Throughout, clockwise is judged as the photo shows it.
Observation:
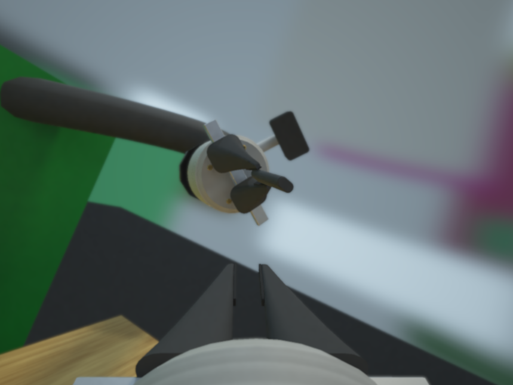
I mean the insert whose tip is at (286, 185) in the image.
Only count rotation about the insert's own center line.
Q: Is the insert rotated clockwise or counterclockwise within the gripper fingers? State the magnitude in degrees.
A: Counterclockwise, 24°
